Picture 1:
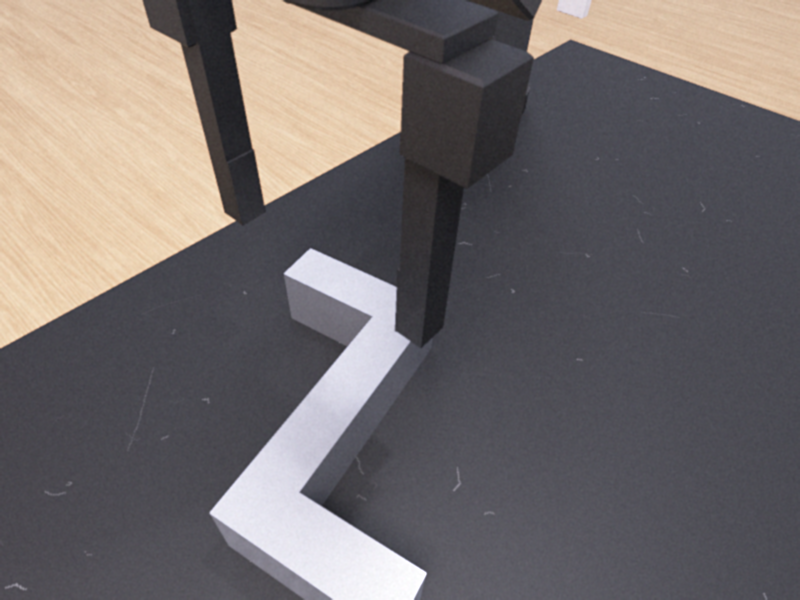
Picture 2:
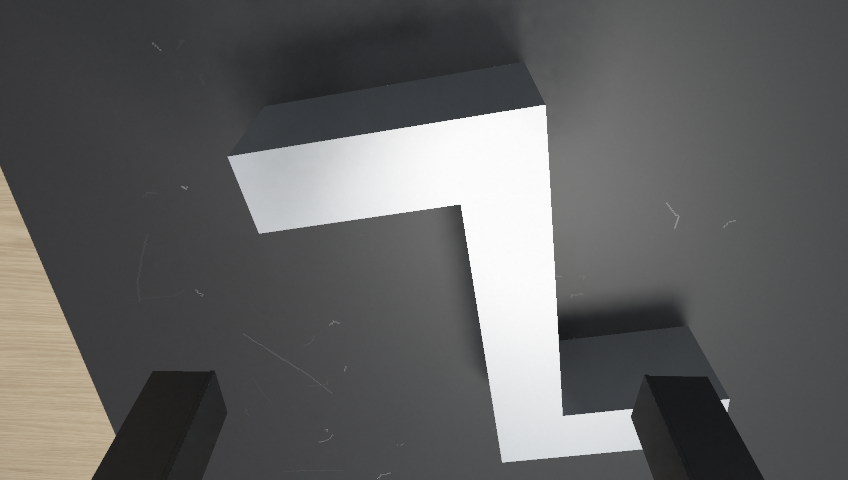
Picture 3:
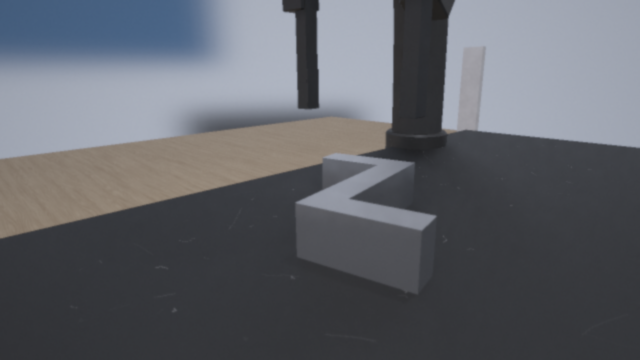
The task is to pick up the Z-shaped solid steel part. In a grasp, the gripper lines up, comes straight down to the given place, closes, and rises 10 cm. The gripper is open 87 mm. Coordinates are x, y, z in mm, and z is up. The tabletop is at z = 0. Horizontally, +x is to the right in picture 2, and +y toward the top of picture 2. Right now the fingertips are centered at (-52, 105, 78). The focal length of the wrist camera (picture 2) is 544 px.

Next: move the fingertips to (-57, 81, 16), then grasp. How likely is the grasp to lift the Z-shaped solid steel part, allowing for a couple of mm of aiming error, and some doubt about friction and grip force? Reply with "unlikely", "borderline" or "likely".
unlikely
